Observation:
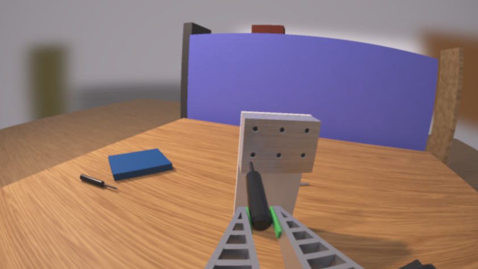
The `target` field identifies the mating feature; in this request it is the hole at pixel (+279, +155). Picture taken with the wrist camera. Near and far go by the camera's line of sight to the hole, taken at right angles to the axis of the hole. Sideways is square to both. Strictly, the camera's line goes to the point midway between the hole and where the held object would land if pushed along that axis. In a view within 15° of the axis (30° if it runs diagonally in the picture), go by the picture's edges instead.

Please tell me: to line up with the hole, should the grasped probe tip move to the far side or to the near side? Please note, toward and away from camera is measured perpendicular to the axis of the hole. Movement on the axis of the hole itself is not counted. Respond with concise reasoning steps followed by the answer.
Tip at (250, 161), hole at (279, 155)
Gap along the axis ≈ 15.1 mm
Pushed straight in, it lands at (248, 154)
Its miss has a component of 14.9 px to the near side
Scale that way ≈ 0.98 px/mm
Offset = 14.9 / 0.98 = 15.2 mm
So: far side

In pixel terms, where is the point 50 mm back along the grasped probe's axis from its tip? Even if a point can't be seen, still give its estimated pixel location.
(255, 190)

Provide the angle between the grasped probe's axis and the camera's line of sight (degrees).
21°

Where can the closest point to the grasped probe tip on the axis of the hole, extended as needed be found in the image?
(283, 162)
